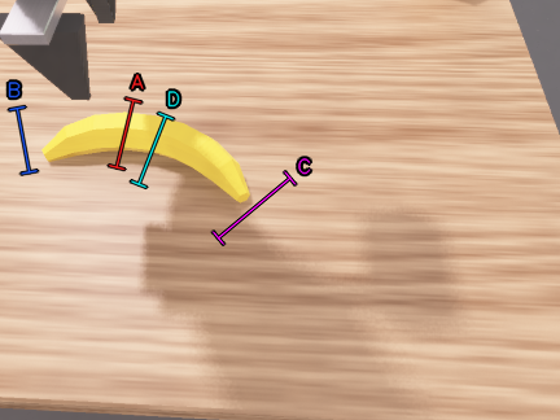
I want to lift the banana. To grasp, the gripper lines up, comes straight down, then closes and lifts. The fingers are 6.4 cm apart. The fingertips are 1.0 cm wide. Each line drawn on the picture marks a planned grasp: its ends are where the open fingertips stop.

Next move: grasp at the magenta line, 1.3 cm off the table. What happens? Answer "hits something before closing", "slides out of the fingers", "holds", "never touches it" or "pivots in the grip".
never touches it
